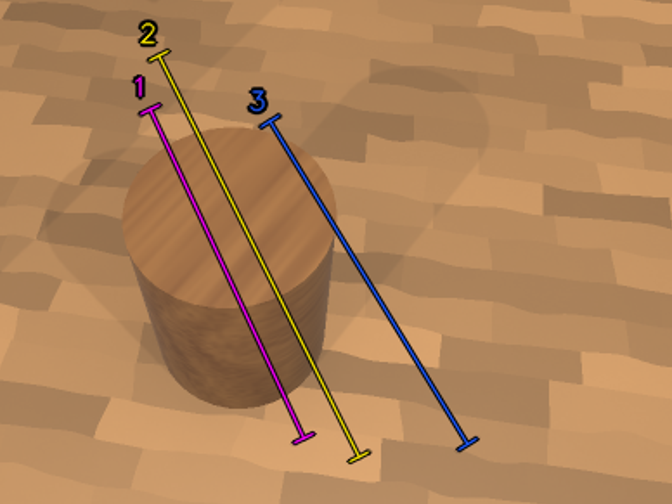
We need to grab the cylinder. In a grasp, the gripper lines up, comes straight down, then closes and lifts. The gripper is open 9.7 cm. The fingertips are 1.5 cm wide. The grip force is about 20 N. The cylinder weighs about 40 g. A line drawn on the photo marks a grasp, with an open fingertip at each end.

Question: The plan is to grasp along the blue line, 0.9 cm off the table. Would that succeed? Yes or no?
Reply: No
